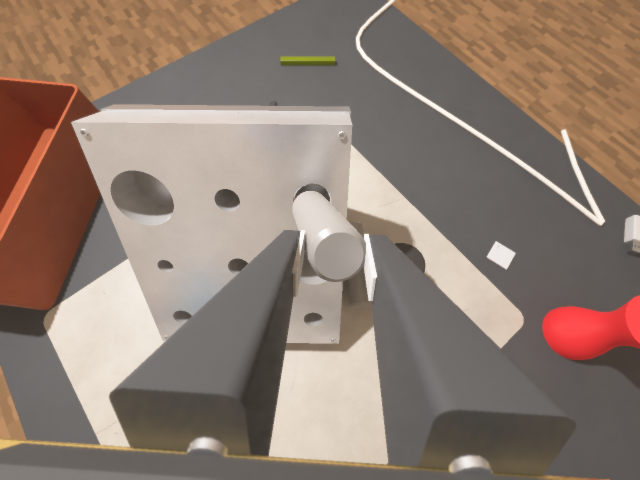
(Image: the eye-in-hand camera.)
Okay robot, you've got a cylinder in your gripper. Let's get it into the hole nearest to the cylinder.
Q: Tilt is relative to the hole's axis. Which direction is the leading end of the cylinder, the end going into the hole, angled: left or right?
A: left
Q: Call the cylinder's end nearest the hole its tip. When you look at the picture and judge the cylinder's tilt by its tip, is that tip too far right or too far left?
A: The tip is too far left.
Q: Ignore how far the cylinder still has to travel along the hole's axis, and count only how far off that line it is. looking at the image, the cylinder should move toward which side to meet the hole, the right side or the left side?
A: the right side
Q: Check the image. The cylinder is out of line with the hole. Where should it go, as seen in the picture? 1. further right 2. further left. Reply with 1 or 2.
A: 1
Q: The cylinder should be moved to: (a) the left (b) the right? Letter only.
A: b
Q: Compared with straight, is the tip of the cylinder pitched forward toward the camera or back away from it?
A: The tip is pitched back away from the camera.
